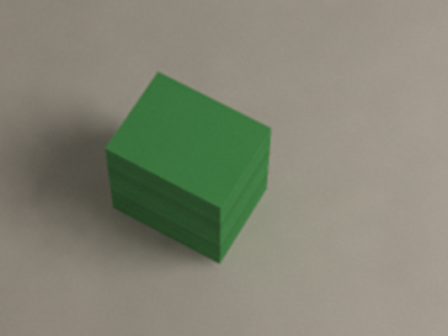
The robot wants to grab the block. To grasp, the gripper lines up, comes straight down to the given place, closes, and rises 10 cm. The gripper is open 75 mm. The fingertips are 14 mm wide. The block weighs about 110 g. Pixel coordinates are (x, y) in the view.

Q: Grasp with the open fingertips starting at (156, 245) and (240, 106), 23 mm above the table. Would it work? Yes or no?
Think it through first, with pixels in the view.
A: Way in: clear.
The fingers overlap it by 32 mm from their tips.
Width at the pads: 41 mm
Once gripped, the pads press on it head-on.
Weight: about 110 g
Center of mass: (189, 169), 4 mm horizontally from the middle of where it's gripped
The pads can hold that.
Answer: Yes
